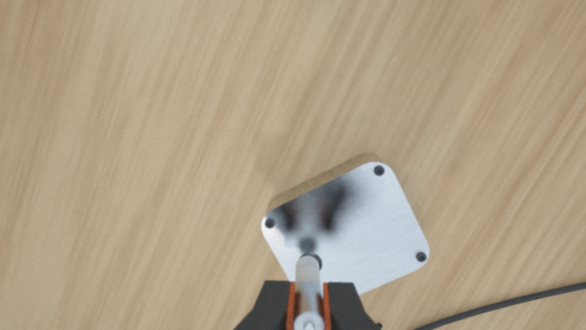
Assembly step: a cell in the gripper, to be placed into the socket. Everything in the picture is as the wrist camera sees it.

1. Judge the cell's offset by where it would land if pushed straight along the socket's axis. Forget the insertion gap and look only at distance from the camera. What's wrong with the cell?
Too close to the camera.
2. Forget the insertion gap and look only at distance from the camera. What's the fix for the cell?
Move it away from the camera.
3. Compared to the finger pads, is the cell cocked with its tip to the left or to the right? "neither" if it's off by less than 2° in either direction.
neither
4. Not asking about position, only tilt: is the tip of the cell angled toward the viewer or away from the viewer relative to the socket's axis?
Away
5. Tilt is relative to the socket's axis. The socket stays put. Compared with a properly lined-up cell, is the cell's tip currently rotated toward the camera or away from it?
The tip is rotated 3° away from the camera.
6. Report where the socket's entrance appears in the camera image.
[309, 264]
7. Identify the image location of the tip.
[307, 266]
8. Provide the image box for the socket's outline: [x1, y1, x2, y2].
[297, 252, 322, 275]
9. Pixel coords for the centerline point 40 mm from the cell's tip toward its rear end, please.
[309, 319]
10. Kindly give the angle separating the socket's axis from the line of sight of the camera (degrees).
28°
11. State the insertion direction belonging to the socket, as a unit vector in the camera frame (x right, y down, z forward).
[0.04, -0.22, 0.98]
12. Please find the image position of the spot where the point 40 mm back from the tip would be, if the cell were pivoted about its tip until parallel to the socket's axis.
[306, 324]
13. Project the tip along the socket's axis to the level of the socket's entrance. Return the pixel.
[307, 255]
